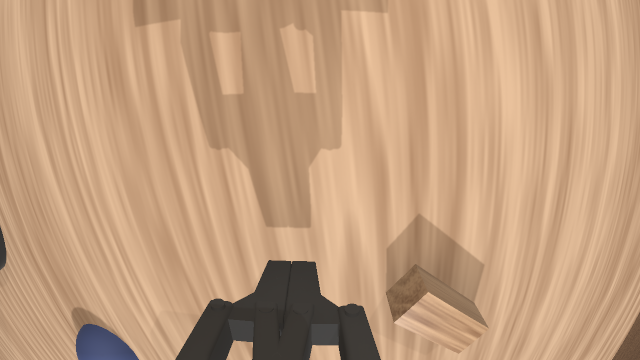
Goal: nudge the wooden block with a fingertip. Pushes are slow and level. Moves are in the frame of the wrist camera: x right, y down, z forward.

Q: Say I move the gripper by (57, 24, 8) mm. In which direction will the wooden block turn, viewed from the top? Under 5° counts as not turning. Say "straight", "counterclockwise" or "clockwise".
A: straight

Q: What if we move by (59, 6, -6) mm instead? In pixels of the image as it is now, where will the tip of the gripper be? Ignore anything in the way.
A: (443, 285)

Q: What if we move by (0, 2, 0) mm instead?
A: (292, 275)
